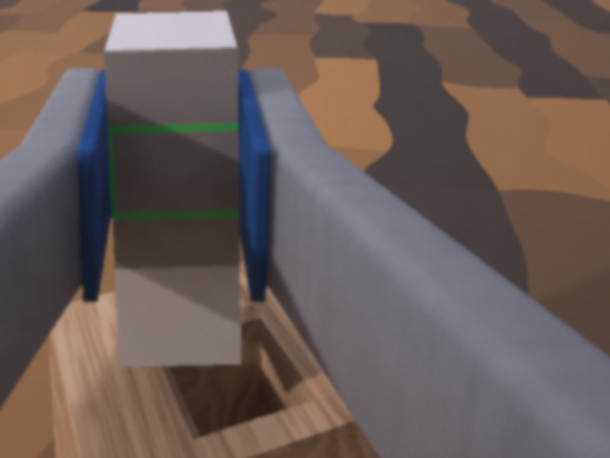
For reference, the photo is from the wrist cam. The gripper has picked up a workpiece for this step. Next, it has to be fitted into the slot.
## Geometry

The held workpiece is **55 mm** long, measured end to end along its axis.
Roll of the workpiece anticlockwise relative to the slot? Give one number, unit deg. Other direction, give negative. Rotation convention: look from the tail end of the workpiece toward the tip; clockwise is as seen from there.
-19

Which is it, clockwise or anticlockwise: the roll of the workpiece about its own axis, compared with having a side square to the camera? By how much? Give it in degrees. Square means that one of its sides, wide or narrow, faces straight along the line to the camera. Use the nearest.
Clockwise, 1 degree

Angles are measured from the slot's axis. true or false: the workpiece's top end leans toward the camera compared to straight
true

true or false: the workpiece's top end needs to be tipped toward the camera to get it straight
false

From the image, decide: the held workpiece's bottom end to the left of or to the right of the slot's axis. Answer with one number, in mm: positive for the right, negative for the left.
-9.8

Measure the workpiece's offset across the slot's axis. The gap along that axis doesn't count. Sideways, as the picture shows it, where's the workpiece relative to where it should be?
Too far left

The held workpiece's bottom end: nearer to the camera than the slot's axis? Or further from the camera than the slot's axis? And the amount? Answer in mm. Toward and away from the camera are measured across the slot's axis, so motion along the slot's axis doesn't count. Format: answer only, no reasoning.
Further, 0.4 mm
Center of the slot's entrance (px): [234, 361]
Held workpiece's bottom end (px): [179, 321]
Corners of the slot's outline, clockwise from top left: [159, 336], [261, 309], [317, 388], [200, 426]
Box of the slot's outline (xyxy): [159, 309, 317, 426]
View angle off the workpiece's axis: 50 degrees

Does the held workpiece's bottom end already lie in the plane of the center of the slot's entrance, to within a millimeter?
No
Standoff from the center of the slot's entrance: 7.6 mm
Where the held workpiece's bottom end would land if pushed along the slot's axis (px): [180, 359]
